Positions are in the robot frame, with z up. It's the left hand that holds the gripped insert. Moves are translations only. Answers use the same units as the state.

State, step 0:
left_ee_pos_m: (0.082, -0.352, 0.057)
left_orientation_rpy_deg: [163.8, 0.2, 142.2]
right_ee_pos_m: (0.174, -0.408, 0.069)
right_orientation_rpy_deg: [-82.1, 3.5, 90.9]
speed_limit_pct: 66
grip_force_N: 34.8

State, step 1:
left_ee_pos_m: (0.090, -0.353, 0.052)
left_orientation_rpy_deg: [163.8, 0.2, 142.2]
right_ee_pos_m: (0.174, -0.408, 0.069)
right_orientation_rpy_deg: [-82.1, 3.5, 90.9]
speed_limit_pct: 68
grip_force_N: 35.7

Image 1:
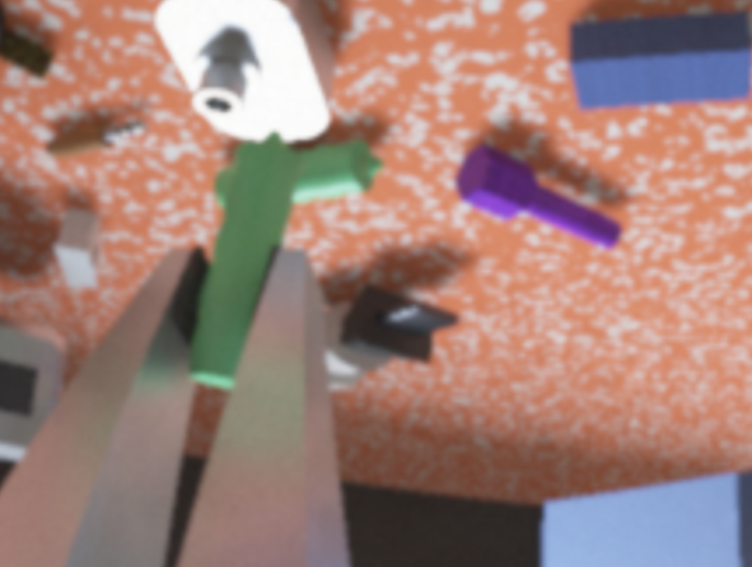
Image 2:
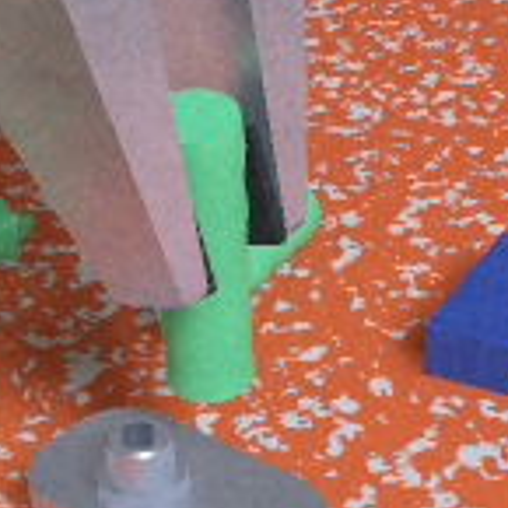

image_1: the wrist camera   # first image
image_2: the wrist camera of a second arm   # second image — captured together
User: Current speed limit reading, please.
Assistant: 68%
